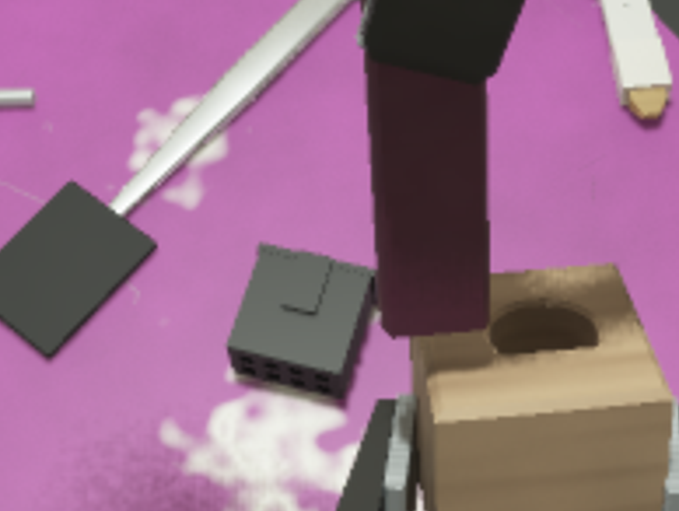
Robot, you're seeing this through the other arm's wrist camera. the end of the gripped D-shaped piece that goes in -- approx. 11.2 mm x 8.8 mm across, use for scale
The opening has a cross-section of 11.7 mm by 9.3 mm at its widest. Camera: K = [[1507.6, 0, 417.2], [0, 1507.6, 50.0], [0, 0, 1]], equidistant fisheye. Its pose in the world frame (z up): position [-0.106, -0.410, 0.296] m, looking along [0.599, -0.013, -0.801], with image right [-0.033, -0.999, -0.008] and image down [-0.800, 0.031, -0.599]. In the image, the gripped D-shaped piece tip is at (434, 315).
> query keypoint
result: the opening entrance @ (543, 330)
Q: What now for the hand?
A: Swing the gripped D-shaped piece's back end 3° away from the viewer, pivoting on its tip. Shift the gripped D-shaped piece 11.3 mm to the right and 6.3 mm away from the viewer. Then push it straight in.
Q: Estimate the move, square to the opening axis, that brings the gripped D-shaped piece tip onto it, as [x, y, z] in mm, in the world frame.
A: [4.8, -11.7, -2.8]
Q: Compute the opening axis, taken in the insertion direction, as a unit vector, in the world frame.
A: [-0.50, 0.00, -0.86]
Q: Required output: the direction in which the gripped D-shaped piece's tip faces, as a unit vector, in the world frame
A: [-0.45, -0.01, -0.89]
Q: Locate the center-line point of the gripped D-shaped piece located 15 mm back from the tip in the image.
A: (430, 189)
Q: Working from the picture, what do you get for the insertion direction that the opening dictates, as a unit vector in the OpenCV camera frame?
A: [0.02, 0.92, 0.39]
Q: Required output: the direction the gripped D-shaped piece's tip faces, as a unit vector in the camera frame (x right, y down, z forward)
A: [0.03, 0.89, 0.45]
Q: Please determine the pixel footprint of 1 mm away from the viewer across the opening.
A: 5.2
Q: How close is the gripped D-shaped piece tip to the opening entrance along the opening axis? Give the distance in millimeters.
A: 6.0 mm
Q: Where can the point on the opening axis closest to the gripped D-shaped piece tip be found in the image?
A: (544, 282)
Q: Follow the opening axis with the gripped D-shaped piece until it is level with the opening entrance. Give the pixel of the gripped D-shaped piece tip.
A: (435, 364)
